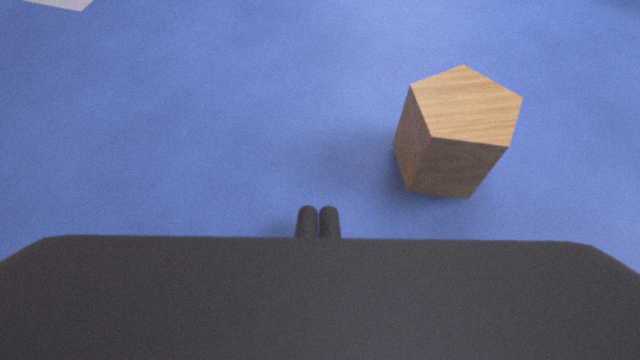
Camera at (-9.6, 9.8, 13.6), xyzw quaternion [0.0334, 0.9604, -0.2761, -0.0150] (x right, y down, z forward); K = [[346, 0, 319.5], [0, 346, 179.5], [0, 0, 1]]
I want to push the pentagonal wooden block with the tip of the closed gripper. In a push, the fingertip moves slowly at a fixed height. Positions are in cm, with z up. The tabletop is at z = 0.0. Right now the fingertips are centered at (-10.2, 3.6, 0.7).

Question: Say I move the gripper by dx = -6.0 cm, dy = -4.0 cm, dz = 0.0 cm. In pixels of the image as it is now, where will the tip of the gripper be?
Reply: (437, 134)

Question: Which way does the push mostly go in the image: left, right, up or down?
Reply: right

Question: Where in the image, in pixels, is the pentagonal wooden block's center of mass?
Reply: (450, 136)

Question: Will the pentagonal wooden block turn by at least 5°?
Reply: Yes.

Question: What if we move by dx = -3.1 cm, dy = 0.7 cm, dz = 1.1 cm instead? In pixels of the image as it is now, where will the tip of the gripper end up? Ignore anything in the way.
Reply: (402, 214)

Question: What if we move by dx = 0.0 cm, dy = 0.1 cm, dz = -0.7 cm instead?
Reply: (318, 225)
